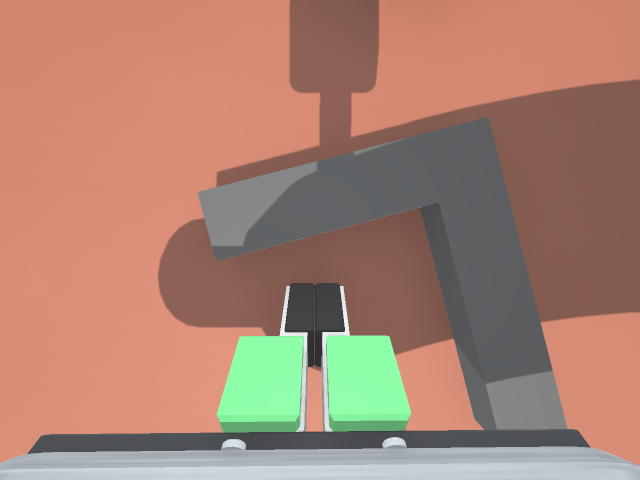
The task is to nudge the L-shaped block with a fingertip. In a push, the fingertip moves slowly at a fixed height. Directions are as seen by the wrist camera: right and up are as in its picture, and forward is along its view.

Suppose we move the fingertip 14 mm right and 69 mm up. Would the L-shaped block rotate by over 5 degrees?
Yes.

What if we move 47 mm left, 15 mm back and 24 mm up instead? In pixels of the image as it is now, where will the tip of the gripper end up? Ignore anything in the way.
(186, 246)
